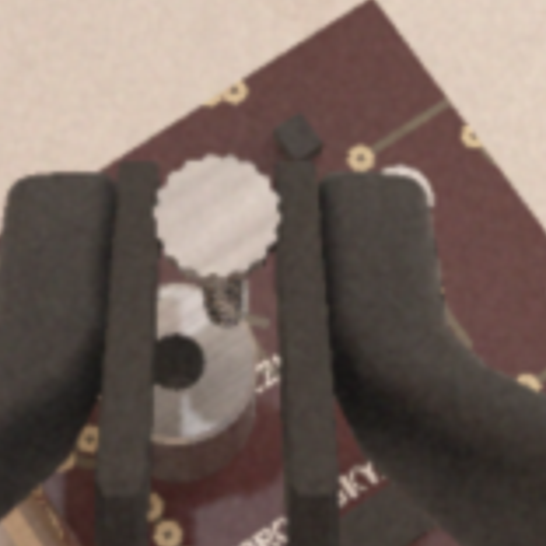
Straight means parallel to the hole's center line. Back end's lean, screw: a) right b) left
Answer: b

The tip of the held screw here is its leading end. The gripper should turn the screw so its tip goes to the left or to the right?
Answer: So the tip goes to the left.

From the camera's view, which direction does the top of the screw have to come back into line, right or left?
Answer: Right

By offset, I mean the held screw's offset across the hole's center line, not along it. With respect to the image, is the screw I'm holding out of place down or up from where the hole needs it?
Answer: up

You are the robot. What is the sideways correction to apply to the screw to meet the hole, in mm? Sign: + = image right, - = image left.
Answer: -3 mm
